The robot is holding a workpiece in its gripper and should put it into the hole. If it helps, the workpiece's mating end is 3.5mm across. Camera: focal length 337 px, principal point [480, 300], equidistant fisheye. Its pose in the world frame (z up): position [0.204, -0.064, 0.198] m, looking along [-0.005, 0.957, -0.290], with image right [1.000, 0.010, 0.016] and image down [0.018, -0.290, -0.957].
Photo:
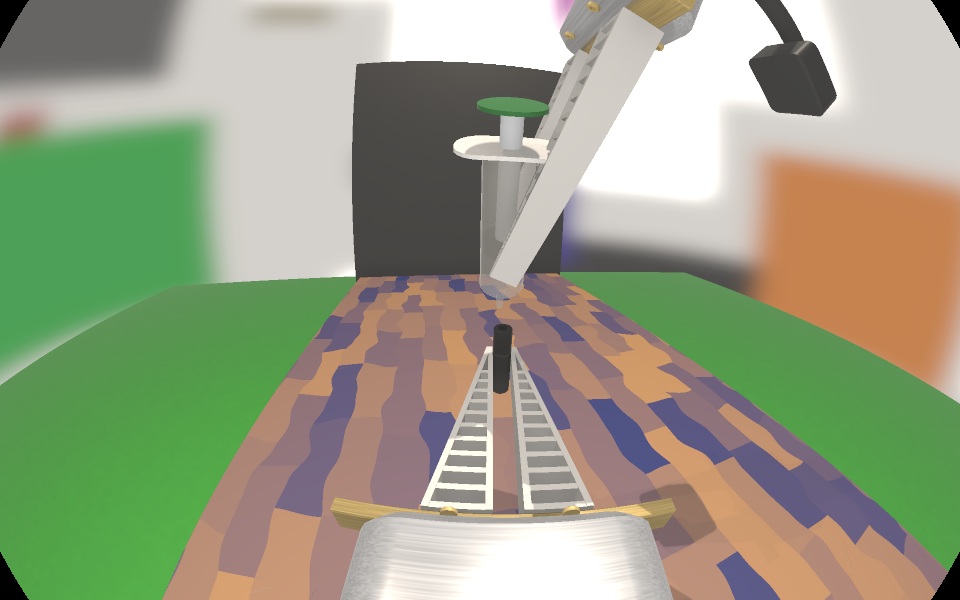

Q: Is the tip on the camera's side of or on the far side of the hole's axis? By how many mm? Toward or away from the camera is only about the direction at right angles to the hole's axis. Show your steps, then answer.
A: Tip at [499, 306], hole at [503, 327]
Gap along the axis ≈ 11.8 mm
Pushed straight in, it lands at [498, 328]
Its miss has a component of 0.3 px towards the camera
Scale that way ≈ 0.98 px/mm
Offset = 0.3 / 0.98 = 0.3 mm
Answer: 0.3 mm to the camera's side

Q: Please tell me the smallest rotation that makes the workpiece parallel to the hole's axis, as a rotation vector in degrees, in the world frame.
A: [-21, 0, 0]

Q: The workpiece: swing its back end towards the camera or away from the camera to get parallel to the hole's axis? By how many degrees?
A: 21° away

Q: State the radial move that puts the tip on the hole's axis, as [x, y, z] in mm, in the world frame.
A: [2.3, 0.2, 0.0]

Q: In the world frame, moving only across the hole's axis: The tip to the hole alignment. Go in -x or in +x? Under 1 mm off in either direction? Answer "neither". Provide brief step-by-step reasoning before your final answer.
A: Move right ≈ 2.3 mm, along [1.00, -0.06, -0.01]
Move away from the camera ≈ 0.3 mm, along [0.06, 0.99, 0.13]
x: 2.3 × 1.0 + 0.3 × 0.06 = 2.3 mm
Answer: +x

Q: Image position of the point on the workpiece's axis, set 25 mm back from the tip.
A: [502, 266]

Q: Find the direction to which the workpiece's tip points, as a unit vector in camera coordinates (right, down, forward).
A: [-0.01, 0.70, 0.71]

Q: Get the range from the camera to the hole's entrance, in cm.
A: 16.7 cm

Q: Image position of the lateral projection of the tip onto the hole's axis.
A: [504, 306]

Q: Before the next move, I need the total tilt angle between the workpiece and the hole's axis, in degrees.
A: 21

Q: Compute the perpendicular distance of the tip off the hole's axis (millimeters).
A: 2.3
